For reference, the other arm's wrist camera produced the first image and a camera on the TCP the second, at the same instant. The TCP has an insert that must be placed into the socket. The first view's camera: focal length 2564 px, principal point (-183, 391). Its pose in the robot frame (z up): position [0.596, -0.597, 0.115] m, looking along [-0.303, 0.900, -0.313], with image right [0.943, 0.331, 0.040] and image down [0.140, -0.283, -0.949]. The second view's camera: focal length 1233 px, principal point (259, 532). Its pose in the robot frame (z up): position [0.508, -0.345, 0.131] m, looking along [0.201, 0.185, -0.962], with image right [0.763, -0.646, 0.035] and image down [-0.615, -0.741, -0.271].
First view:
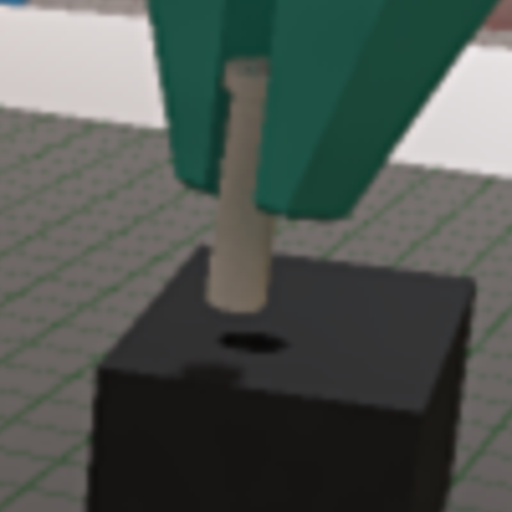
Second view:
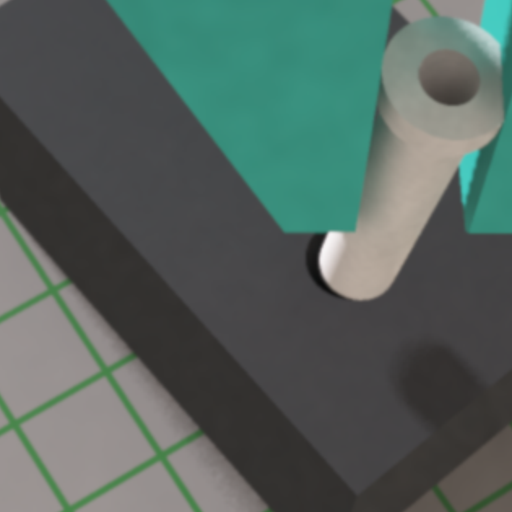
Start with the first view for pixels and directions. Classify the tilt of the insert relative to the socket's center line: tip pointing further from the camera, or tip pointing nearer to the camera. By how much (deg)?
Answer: Further, 6.0 deg

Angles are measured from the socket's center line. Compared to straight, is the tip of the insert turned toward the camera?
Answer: No

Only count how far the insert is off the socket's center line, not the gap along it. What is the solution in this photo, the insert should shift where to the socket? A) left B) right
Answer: B

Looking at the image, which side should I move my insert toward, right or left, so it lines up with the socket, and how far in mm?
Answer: Right, 2.5 mm

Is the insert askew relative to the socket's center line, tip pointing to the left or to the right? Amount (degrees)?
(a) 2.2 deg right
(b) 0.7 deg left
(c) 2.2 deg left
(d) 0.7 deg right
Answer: c

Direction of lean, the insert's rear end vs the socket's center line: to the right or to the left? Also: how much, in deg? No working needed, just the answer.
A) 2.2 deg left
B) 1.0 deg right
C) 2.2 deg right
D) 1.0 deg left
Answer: C

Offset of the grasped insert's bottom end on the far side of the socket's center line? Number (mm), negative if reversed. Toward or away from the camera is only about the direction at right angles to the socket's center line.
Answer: -2.3
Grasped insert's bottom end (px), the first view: (235, 300)
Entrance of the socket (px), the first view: (253, 342)
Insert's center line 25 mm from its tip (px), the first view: (263, 92)
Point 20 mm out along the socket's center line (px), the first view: (269, 174)
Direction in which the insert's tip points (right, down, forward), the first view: [-0.06, 0.91, 0.41]
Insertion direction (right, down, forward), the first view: [-0.04, 0.95, 0.31]
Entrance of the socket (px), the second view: (349, 258)
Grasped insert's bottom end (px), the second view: (358, 263)
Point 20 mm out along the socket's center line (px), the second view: (377, 131)
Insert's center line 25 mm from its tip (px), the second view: (438, 99)
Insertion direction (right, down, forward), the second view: [-0.04, 0.27, 0.96]
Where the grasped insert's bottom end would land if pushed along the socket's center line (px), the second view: (351, 292)
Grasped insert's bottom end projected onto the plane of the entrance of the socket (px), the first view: (230, 345)
